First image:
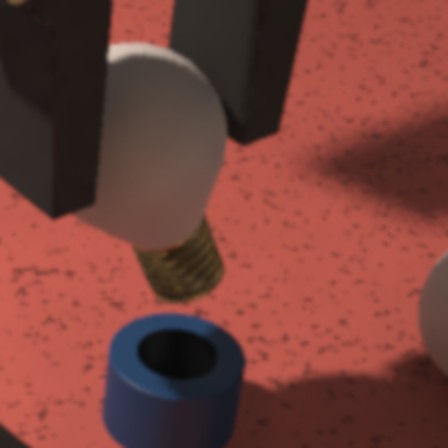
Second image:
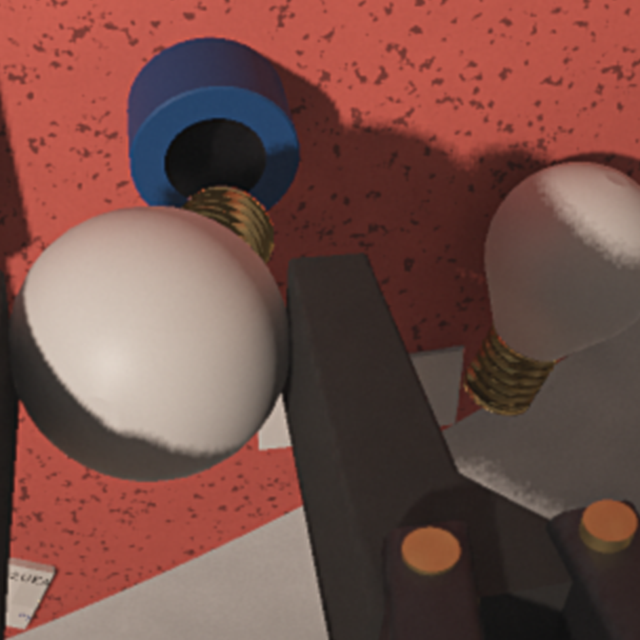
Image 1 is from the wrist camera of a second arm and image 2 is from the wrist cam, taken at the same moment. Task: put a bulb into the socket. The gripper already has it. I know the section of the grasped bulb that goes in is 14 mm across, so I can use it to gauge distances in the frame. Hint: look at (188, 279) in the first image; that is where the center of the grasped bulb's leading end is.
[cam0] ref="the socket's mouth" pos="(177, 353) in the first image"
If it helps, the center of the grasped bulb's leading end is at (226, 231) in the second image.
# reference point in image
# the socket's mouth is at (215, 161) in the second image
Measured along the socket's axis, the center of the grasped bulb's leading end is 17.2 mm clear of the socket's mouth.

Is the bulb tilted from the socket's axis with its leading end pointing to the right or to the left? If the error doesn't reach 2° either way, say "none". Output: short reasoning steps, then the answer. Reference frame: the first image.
Leading end at (188, 279)
30 mm back along its center line: (134, 150)
If it were straight, that would be at (209, 133)
The difference has a component of 71.7 px to the left
At about 6.09 px/mm, that's 71.7 / 6.09 = 11.8 mm
Its back end leans asin(11.8 / 30) = 23° that way, so its leading end points to the right
Final answer: right
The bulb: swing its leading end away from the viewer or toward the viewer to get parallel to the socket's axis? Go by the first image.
toward
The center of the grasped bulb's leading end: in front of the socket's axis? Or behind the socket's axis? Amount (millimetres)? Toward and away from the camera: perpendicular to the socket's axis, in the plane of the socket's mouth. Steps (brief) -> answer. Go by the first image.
The first image: leading end at (188, 279), socket at (177, 353)
The second image: leading end at (226, 231), socket at (215, 161)
Let g be the gap along the axis, d the offset away from the first image's camera, and s the offset to the right in the first image
s ≈ 0.1 mm
In the first image it looks 13.3 mm out along the axis: 0.78 g + 0.63 d = 13.3
In the second image it looks 9.6 mm out along the axis: 0.55 g - 0.5 d + 0.67 s = 9.6
Solving: g = 17.2 mm, d = -0.2 mm
Final answer: in front, 0.2 mm
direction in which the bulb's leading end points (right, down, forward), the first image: [0.40, 0.66, 0.63]
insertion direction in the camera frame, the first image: [-0.01, 0.75, 0.67]
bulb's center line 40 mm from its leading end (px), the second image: (124, 378)
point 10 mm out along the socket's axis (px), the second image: (221, 200)
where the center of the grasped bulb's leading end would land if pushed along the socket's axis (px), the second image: (215, 162)
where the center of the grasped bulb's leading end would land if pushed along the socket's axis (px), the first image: (177, 354)
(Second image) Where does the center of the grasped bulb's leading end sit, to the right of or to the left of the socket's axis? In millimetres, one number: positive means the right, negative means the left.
-0.1
